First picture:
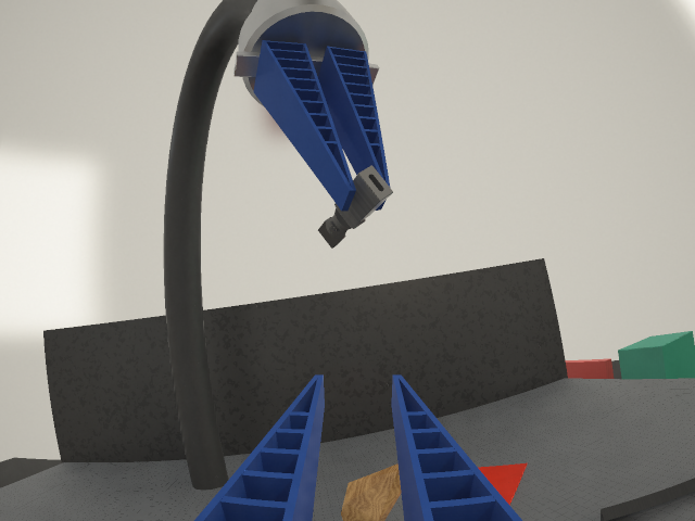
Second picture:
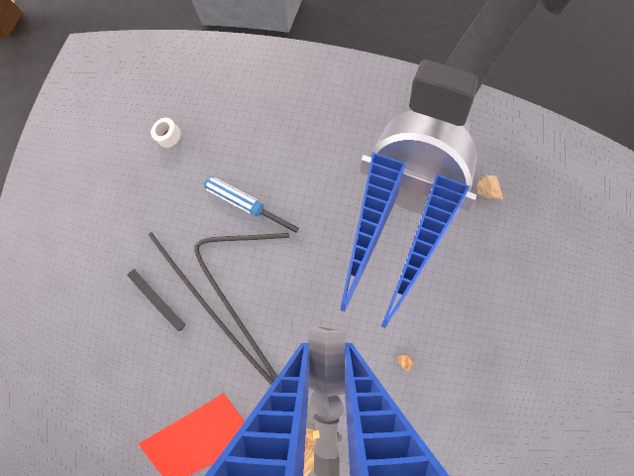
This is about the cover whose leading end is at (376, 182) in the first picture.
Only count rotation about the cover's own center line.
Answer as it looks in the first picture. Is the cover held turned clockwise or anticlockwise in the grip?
Anticlockwise
